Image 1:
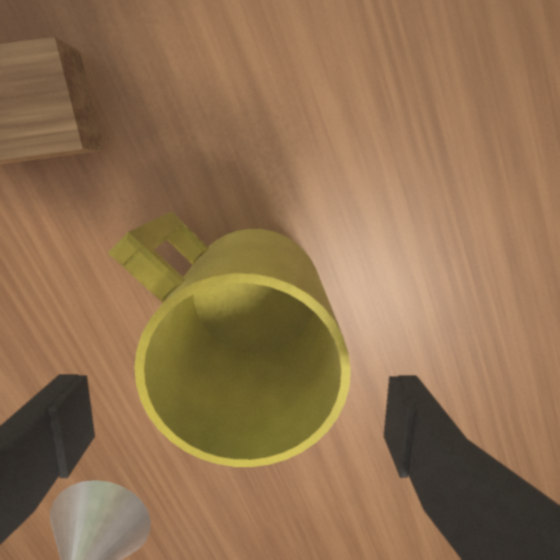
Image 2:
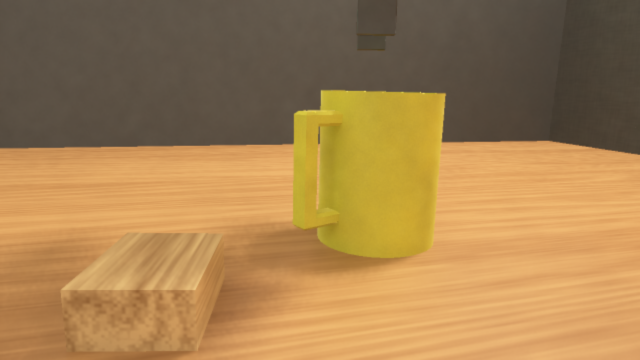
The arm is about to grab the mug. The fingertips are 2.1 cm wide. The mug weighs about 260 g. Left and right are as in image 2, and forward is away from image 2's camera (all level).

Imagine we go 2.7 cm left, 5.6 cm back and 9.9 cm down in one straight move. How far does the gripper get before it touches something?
About 3.7 cm
